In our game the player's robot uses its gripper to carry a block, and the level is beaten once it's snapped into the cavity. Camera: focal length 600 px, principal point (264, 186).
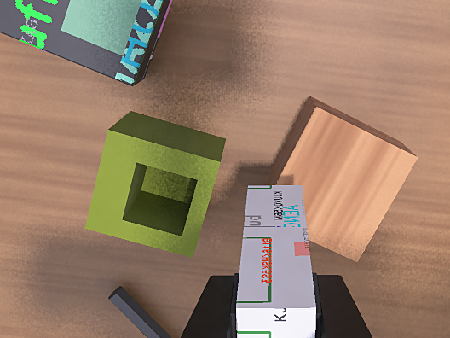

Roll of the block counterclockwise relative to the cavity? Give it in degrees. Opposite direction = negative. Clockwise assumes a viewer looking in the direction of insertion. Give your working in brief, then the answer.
Across its tip, its midline runs from (248, 209) to (301, 209)
Matched to the cavity, that would run from (249, 202) to (300, 216)
So it's rolled about 17° counterclockwise
Answer: 17
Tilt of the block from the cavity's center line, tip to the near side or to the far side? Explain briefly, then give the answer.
If it were straight, the block would be seen about 19° from end-on
It's seen about 25° from end-on
Its tail end leans 25 - 19 = 6° to the far side, so its tip points to the near side
Answer: Near side
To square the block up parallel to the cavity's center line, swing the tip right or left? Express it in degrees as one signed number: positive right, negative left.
0
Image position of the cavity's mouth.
(159, 200)
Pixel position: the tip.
(275, 209)
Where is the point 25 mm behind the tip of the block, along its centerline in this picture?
(275, 243)
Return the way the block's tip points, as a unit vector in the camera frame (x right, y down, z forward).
[0.01, -0.39, 0.92]
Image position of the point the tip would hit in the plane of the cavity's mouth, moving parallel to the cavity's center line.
(274, 204)
